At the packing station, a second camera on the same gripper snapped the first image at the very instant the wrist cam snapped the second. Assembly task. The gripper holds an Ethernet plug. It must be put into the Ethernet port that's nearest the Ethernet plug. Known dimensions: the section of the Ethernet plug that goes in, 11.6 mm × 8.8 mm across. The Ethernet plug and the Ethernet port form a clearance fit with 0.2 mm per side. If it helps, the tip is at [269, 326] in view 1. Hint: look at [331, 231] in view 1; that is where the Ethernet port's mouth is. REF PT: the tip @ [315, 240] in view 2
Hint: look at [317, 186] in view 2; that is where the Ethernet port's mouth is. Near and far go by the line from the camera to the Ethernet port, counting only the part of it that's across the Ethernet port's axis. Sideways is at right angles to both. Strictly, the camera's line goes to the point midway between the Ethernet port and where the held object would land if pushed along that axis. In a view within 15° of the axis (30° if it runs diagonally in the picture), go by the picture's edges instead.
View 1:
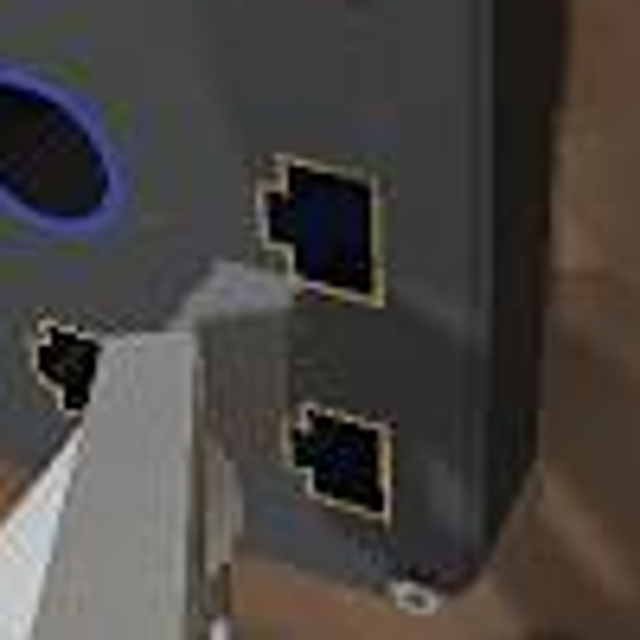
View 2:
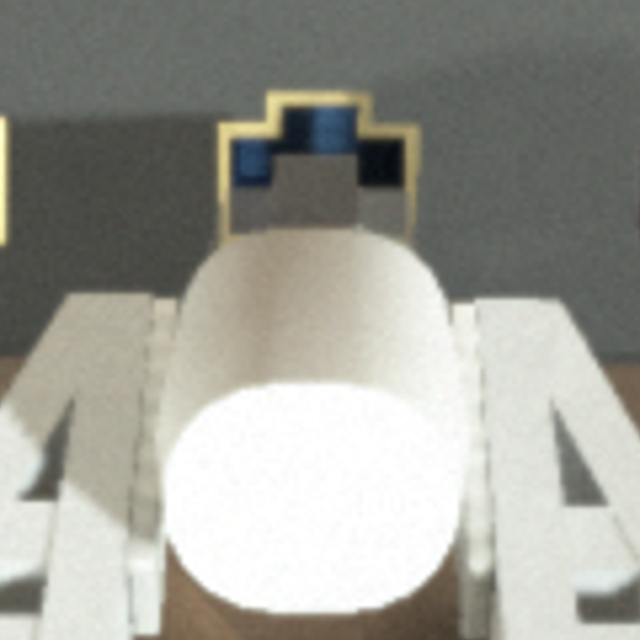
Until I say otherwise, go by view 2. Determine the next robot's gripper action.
It's lined up and straight, so push it straight in.
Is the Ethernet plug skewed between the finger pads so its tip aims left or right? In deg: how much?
0°
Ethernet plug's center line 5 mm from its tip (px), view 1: [238, 370]
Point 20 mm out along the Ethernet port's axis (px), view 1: [211, 404]
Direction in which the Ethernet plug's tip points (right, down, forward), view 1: [0.48, -0.51, 0.71]
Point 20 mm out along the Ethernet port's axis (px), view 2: [314, 284]
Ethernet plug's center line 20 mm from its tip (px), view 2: [313, 363]
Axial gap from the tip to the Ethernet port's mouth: 11.3 mm
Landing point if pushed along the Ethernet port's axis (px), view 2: [316, 188]
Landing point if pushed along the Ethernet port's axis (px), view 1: [333, 232]
